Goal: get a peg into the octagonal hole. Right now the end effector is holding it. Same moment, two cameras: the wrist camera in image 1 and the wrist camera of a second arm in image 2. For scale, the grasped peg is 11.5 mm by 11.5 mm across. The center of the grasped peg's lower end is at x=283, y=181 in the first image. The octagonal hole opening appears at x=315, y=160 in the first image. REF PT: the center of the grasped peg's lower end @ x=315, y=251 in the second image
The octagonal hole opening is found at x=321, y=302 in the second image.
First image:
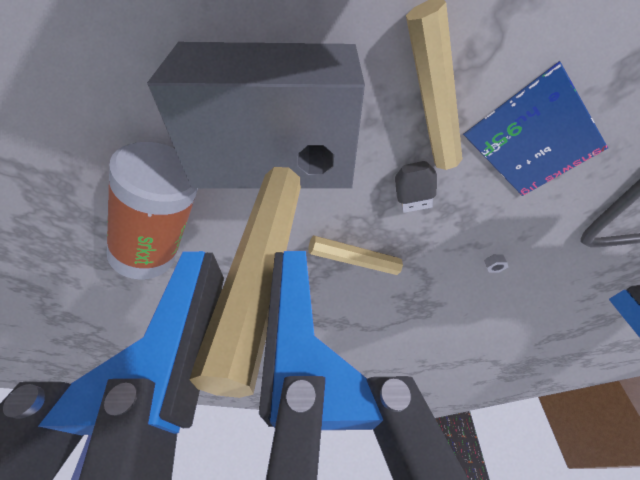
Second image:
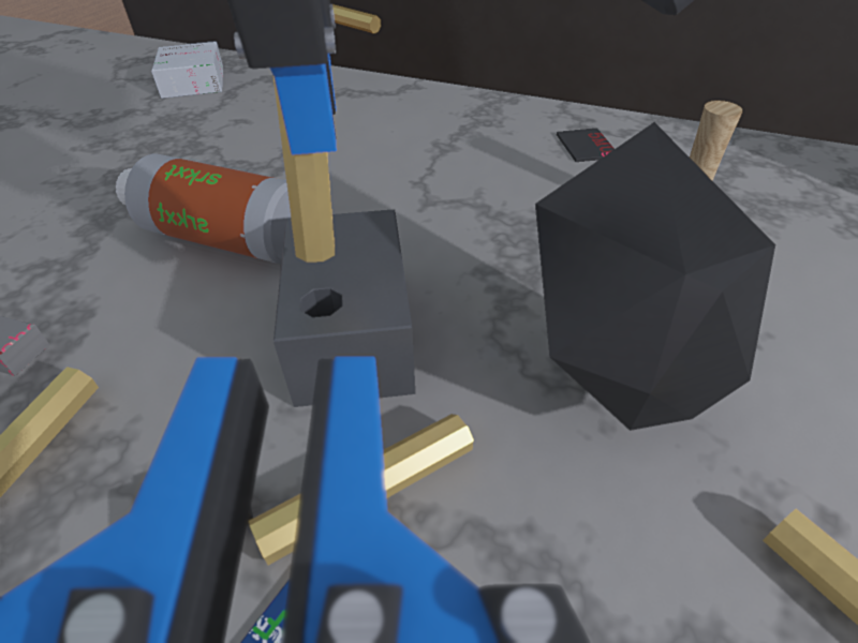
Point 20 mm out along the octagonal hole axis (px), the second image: x=310, y=250

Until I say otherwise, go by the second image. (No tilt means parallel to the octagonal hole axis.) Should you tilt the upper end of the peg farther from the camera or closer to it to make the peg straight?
closer

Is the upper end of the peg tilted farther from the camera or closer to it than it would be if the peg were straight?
farther
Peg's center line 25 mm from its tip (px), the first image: x=266, y=236
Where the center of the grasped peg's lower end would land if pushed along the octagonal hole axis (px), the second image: x=321, y=279
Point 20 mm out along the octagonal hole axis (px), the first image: x=315, y=199
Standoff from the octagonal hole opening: 11 mm
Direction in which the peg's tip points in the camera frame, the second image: [-0.04, 0.78, 0.62]
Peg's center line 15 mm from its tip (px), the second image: x=311, y=207

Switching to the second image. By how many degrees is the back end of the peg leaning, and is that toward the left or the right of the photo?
5°, toward the right.

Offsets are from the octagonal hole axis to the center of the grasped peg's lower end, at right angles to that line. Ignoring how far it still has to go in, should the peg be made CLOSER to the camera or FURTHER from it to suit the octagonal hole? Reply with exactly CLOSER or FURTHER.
CLOSER
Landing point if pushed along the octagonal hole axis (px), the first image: x=285, y=161

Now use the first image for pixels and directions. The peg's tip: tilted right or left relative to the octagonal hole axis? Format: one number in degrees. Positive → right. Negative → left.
7

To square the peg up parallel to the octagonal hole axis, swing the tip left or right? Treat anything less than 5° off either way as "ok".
Left

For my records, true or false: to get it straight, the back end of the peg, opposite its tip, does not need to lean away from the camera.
False

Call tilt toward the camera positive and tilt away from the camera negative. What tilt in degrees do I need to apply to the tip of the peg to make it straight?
+4°
